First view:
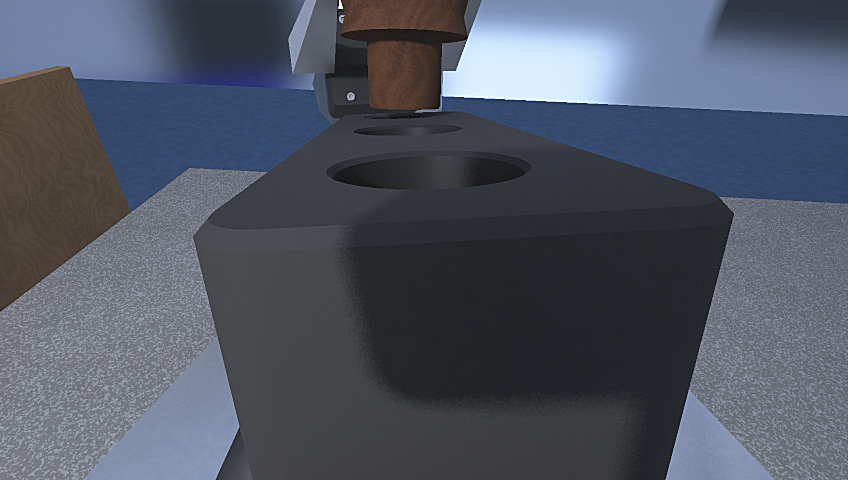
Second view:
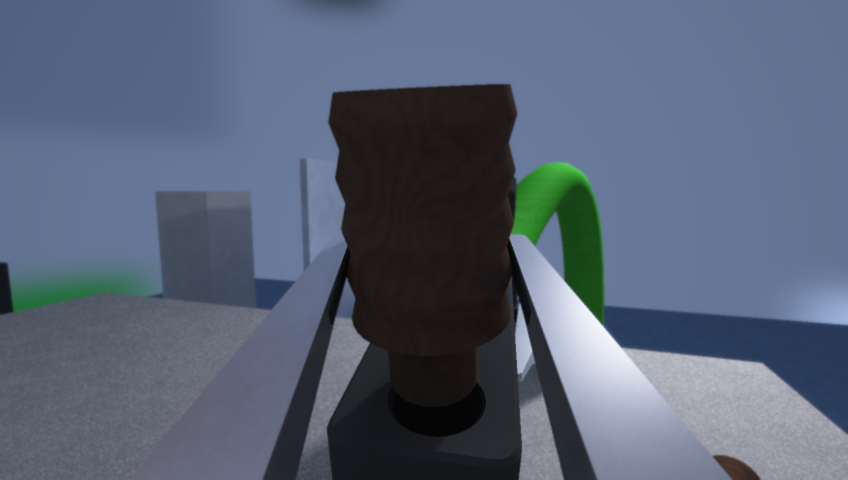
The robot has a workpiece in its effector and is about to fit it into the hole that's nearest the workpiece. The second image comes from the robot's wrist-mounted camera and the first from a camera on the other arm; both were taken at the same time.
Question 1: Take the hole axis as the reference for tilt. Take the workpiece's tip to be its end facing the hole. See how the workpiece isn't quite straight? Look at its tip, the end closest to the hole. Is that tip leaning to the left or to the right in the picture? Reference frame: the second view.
Right
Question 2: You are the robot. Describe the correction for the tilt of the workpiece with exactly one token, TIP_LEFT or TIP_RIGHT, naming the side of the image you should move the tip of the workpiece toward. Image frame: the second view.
TIP_LEFT
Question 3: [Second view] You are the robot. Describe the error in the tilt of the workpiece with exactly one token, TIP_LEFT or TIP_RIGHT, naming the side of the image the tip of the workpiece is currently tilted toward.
TIP_RIGHT
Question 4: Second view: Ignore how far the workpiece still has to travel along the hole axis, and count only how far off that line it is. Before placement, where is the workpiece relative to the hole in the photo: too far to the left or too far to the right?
It's too far to the left.
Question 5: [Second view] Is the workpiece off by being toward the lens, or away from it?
Away from the lens, 6.2 mm.
